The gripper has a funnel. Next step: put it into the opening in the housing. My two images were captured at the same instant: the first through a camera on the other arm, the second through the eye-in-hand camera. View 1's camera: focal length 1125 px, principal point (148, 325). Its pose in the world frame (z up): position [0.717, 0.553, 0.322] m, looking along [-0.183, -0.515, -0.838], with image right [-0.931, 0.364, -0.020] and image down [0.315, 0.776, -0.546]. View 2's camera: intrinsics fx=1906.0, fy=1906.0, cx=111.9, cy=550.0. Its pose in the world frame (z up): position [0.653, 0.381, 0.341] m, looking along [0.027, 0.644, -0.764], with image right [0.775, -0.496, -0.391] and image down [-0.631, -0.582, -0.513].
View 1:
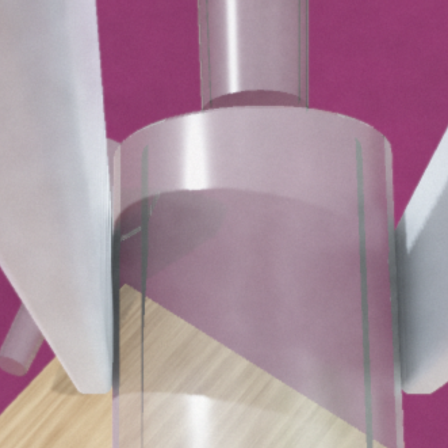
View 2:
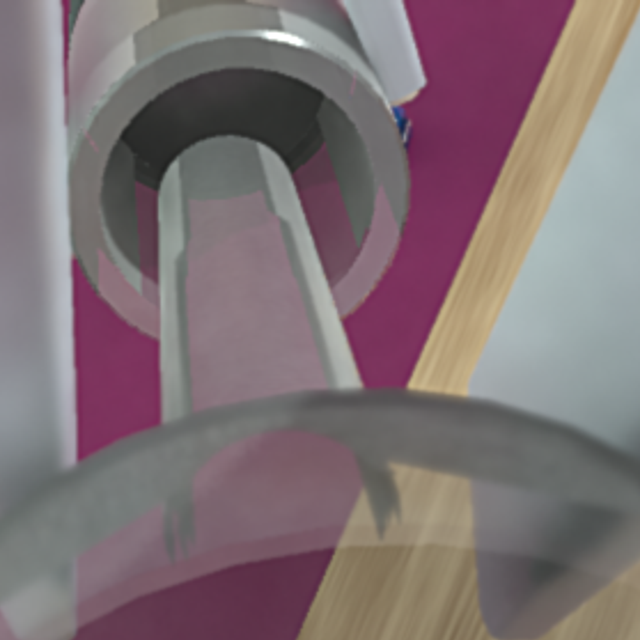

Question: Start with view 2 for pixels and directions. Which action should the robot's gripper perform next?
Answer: It's lined up and straight, so guide it straight in.
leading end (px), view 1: (255, 110)
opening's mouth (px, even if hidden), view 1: (250, 156)
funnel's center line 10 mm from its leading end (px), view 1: (253, 14)
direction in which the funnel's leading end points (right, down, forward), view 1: [0.00, 0.98, -0.19]
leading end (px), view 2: (226, 201)
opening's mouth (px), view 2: (237, 203)
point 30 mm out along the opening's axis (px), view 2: (269, 374)
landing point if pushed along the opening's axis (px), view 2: (223, 183)
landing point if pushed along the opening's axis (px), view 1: (255, 149)

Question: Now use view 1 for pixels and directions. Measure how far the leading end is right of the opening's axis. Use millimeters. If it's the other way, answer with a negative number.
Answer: 0

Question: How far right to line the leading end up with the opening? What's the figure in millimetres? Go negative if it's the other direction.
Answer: 0
